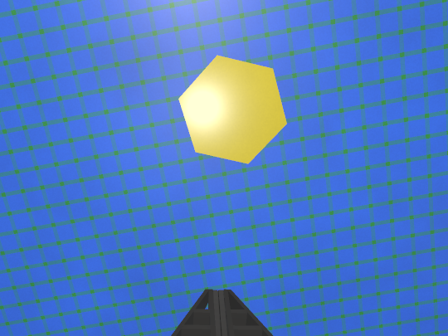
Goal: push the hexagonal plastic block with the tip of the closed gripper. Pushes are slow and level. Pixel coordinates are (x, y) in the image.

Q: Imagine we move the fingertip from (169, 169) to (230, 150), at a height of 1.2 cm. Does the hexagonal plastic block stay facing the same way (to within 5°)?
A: No
